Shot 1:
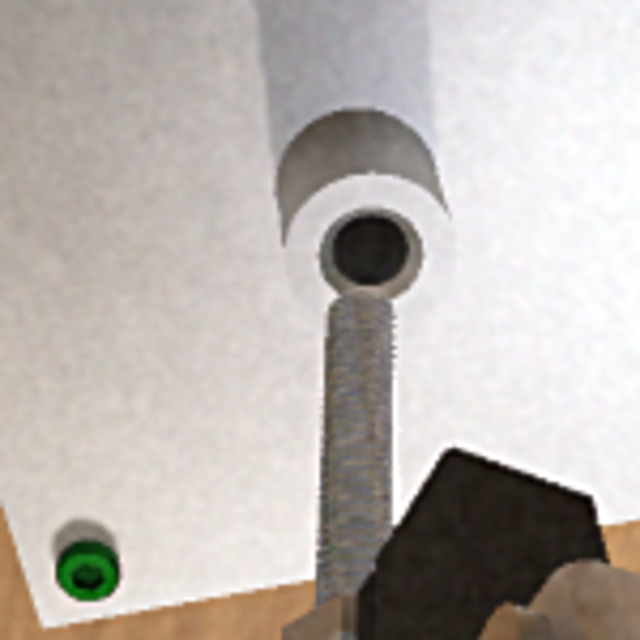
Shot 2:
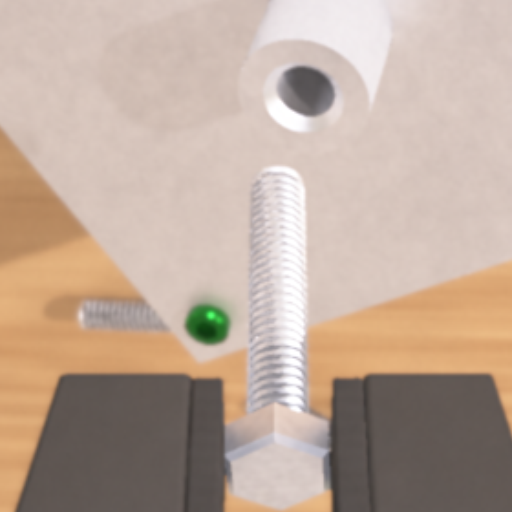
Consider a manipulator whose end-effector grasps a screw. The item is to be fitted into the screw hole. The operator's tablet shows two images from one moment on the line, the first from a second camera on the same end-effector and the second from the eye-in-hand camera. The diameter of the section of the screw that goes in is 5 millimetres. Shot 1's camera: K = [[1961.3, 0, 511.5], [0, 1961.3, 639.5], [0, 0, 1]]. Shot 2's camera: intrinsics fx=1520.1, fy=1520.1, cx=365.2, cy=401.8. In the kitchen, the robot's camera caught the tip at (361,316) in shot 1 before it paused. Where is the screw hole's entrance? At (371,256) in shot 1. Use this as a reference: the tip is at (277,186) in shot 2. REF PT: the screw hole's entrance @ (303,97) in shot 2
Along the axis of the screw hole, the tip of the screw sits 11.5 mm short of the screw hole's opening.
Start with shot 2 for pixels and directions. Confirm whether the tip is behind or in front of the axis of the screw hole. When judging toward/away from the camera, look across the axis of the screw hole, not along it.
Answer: Behind
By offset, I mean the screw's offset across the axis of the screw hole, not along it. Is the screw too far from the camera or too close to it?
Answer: Too far from the camera, by 2 mm.
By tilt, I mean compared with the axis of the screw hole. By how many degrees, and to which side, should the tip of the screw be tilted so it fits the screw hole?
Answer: 12.0° to the right
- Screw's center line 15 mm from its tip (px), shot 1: (358,461)
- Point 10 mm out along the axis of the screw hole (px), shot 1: (383,316)
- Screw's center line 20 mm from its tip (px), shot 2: (277,340)
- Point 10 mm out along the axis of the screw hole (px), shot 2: (281,160)
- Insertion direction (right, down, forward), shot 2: [0.17, -0.71, 0.69]
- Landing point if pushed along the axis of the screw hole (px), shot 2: (302,113)
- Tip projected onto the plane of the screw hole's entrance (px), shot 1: (348,247)
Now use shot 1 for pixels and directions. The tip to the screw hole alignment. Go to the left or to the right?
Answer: Right
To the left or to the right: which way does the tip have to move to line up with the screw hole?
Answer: Right
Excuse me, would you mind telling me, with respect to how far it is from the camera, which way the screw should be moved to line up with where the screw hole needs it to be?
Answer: Farther from the camera
